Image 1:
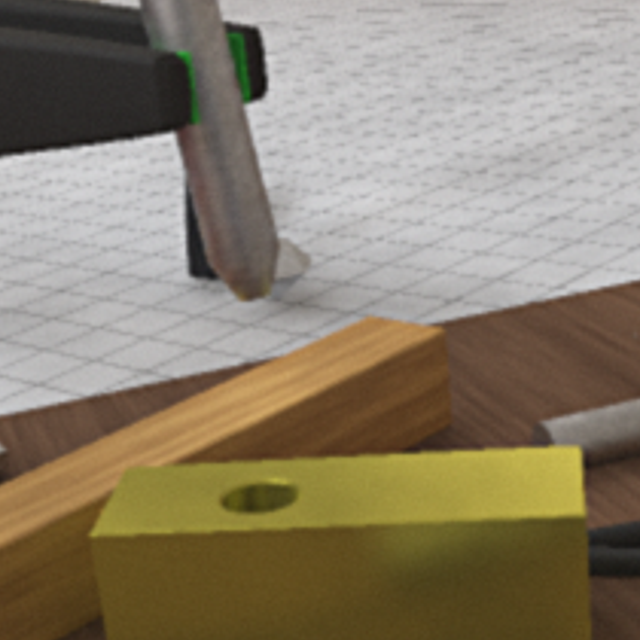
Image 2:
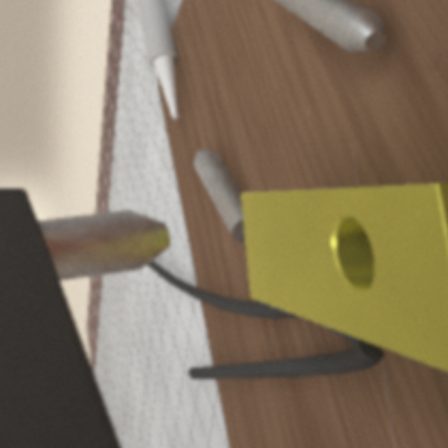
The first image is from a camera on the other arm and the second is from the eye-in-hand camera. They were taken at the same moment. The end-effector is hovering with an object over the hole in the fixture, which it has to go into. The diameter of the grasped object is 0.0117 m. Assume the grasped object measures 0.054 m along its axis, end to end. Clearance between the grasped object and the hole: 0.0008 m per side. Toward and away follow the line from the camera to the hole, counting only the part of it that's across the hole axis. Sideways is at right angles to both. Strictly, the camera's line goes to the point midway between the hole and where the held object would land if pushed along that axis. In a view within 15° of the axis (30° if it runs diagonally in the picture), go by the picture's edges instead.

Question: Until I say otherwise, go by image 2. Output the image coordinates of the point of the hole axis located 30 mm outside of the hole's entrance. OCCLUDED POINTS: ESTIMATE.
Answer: [199, 249]

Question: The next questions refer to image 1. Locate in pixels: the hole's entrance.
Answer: [260, 496]

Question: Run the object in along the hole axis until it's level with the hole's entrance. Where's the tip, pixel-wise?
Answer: [279, 501]

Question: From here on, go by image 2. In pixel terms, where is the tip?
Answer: [164, 235]

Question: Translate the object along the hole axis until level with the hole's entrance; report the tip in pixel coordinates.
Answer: [340, 239]

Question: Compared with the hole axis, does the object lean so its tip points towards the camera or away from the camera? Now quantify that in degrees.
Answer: 9.1° away

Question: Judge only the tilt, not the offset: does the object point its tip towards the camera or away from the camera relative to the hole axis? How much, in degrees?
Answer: 9.1° away

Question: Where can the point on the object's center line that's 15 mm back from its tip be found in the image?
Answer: [95, 244]

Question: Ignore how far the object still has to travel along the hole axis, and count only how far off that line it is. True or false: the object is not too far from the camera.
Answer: False

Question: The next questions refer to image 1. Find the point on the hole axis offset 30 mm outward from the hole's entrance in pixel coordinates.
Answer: [239, 328]

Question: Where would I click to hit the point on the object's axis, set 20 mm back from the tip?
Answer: [223, 174]

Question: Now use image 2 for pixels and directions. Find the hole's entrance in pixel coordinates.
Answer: [352, 253]

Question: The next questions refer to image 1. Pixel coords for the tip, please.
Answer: [255, 297]

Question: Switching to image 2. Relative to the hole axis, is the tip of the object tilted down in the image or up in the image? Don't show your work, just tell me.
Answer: up

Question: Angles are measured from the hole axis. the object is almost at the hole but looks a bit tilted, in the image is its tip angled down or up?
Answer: its tip is angled up.

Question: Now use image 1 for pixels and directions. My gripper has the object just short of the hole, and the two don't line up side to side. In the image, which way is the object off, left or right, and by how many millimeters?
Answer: Right, 3 mm
